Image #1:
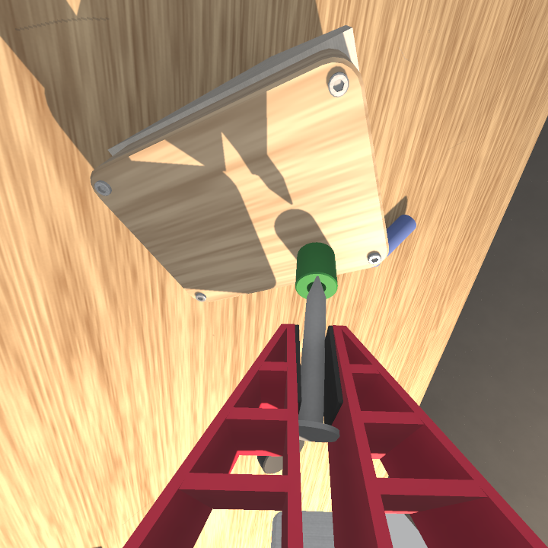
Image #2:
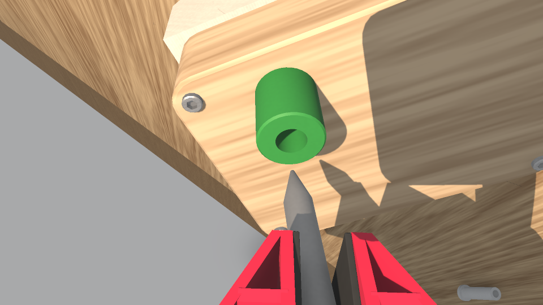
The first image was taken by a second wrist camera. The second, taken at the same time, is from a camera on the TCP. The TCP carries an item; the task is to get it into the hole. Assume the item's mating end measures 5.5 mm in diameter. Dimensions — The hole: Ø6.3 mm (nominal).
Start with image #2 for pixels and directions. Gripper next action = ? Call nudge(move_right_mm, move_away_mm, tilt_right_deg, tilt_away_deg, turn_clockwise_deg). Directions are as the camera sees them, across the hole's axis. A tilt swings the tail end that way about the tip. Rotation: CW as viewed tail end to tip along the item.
nudge(0.5, -6.8, -3, 3, 0)
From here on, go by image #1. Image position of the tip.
[317, 276]
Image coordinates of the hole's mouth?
[316, 288]
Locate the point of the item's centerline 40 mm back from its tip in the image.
[309, 421]
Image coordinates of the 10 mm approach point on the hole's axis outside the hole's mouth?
[316, 312]
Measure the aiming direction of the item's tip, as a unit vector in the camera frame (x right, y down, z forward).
[0.13, -0.74, 0.66]
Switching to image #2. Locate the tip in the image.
[292, 171]
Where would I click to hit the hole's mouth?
[291, 141]
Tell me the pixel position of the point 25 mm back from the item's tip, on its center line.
[312, 279]
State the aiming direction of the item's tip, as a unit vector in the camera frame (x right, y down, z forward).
[-0.09, -0.66, 0.75]
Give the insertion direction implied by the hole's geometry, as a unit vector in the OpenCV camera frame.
[-0.04, -0.70, 0.71]
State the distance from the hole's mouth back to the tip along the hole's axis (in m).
0.002 m
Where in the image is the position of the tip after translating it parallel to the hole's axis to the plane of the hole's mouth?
[291, 165]
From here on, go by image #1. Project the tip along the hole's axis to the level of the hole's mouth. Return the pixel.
[317, 273]
